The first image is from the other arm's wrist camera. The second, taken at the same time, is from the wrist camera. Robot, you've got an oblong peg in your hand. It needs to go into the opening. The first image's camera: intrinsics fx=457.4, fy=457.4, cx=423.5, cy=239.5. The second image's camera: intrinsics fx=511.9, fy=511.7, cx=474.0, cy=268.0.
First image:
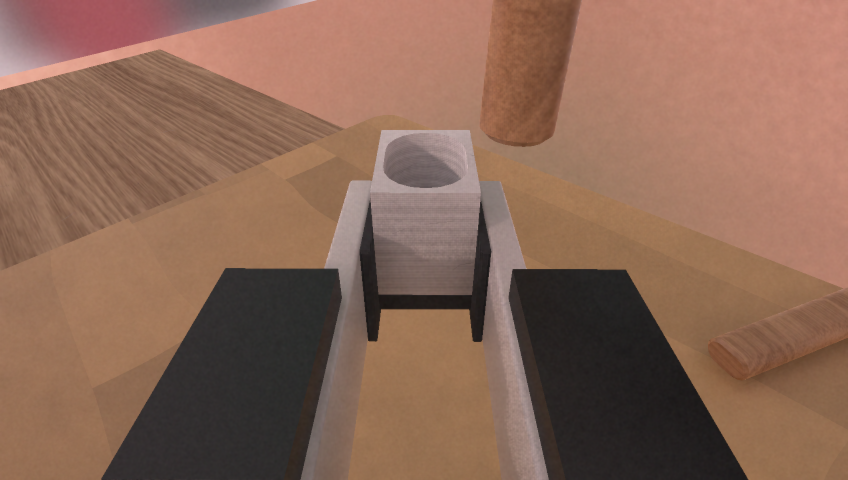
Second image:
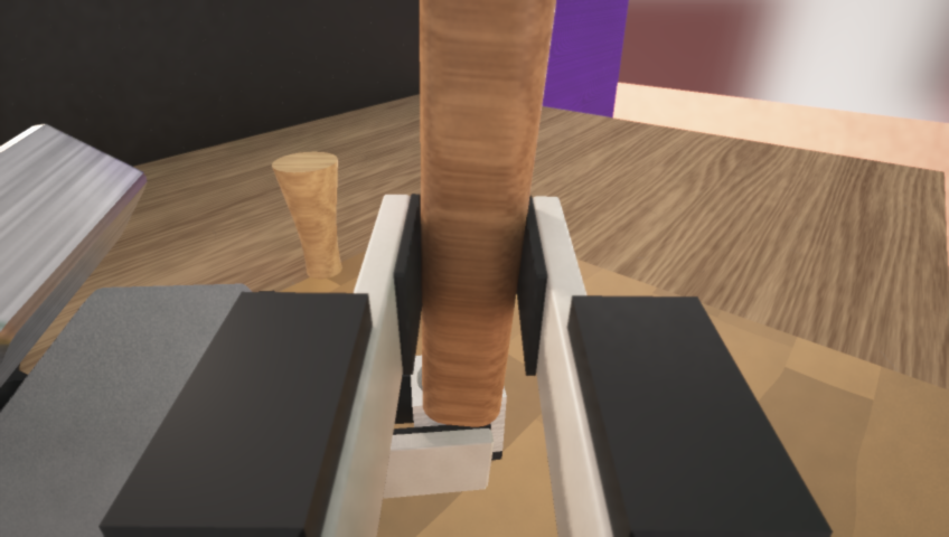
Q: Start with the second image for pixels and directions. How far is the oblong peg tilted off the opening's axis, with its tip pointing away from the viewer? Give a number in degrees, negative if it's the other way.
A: 1.7
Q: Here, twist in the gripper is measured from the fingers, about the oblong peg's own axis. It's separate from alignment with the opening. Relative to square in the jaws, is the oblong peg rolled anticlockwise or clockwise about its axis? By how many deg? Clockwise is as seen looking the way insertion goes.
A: 3.6° clockwise
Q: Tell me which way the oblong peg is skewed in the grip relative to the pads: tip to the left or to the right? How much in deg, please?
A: 2.5° left
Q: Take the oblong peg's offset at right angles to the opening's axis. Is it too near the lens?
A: Yes
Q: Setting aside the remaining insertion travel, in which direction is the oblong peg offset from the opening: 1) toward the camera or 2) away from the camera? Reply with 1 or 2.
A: 1
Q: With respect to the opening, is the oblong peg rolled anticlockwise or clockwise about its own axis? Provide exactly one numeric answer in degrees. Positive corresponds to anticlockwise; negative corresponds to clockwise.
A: -11.7
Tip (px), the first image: (516,127)
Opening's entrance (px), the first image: (425,157)
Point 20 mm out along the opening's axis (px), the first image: (425,38)
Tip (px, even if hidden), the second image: (461,406)
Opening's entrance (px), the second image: (456,375)
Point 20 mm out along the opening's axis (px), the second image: (455,317)
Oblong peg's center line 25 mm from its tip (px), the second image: (466,328)
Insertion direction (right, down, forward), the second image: [-0.01, 0.82, 0.57]
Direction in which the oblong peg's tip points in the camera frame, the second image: [-0.06, 0.80, 0.60]
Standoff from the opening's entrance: 5.9 mm
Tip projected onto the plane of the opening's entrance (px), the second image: (461,423)
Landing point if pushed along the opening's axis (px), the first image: (512,159)
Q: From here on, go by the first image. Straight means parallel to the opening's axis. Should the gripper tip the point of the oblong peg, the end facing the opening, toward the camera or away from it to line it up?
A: Away from it
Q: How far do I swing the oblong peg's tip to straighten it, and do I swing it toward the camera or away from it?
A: 2.4°, away from the camera
